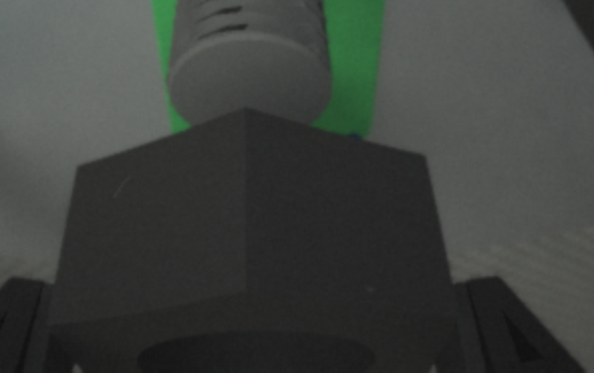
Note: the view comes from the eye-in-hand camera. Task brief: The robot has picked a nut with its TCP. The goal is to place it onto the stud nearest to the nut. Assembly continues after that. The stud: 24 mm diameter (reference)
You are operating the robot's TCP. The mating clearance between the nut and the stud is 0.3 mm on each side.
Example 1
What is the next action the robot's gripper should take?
Tilt the nut's rear end 3° towards the camera, pivoting on its leading end. Move the nut 0.7 mm left and 1.1 mm towards the camera. Then push it straight on.
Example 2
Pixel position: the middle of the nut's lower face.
(254, 214)
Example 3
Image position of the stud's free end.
(249, 95)
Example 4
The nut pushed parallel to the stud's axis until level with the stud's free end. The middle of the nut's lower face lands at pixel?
(254, 101)
